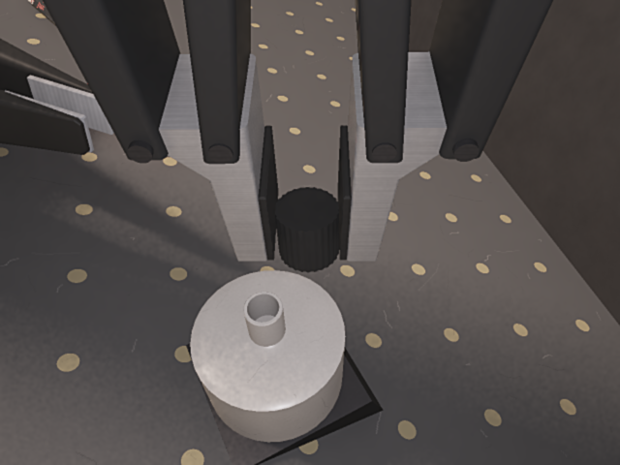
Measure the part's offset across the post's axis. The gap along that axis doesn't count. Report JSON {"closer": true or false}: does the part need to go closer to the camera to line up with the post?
{"closer": true}

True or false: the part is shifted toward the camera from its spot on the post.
False

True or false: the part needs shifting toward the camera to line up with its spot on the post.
True

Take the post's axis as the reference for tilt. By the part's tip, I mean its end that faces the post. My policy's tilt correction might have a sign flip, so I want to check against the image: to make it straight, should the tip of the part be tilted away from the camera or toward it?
The tip should be tilted away from the camera.

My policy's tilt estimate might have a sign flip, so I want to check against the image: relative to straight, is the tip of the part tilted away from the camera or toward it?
The tip is tilted toward the camera.

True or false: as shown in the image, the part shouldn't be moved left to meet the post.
False
